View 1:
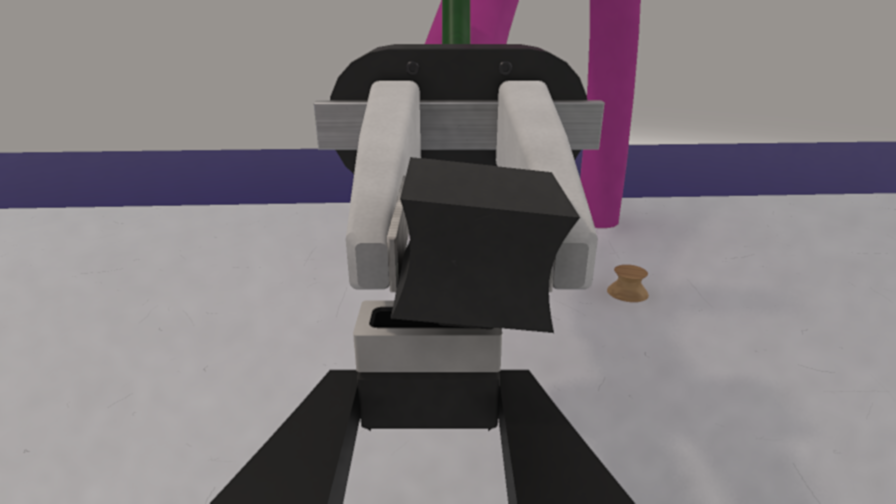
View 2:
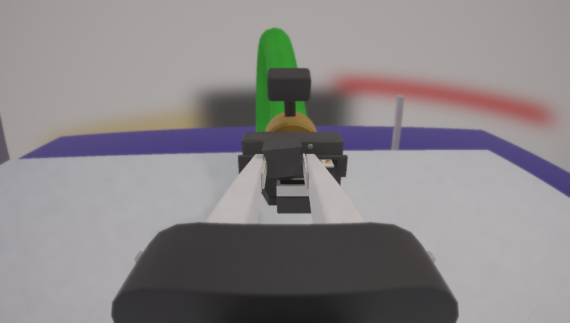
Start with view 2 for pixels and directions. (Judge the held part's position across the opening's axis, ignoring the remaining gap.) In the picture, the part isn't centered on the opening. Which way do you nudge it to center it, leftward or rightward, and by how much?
Rightward, 7.2 mm
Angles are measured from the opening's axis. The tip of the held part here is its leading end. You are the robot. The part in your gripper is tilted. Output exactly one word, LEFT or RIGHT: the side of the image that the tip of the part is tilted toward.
RIGHT
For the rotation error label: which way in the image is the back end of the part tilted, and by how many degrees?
Left, 6°
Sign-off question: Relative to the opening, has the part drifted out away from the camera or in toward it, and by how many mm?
Out away from the camera, 3.3 mm
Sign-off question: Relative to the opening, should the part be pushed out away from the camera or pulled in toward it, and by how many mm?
In toward the camera, 3.3 mm
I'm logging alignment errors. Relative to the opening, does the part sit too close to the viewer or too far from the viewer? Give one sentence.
It sits too far from the viewer.
